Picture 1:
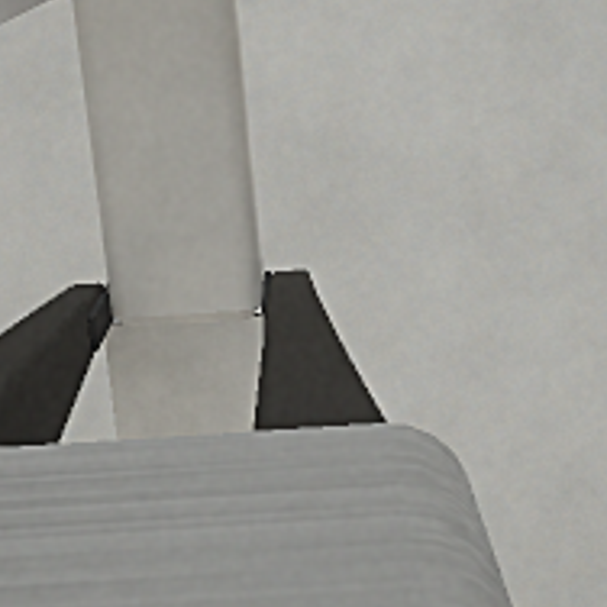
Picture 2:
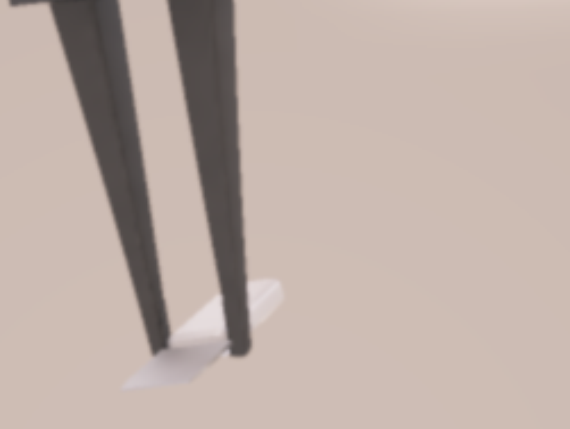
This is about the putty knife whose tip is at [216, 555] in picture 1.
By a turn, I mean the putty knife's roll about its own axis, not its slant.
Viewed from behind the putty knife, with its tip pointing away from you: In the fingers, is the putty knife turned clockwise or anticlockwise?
clockwise
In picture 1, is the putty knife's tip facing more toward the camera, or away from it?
away
